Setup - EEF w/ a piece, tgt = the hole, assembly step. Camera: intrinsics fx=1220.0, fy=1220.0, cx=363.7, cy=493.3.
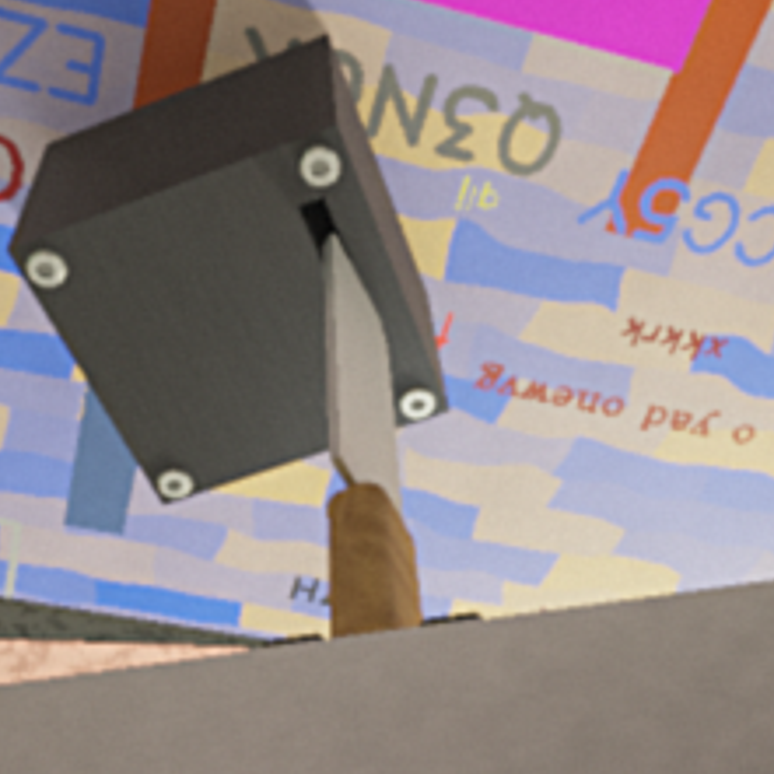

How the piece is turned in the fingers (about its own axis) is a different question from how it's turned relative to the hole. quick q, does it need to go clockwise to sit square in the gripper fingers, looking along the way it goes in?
yes
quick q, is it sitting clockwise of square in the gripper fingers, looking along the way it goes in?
no
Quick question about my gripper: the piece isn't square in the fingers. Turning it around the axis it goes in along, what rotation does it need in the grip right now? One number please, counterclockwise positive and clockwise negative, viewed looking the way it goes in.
-18°
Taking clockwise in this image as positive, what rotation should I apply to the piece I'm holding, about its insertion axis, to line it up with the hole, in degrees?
+5°
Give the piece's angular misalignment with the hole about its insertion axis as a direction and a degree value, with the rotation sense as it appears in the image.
anticlockwise 5 deg
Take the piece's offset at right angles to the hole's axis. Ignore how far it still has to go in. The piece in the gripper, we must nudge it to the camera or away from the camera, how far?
To the camera, 2 mm.
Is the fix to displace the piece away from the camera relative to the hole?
No
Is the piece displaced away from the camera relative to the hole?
Yes
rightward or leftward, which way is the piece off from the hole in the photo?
rightward
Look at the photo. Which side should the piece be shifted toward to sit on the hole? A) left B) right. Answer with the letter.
A
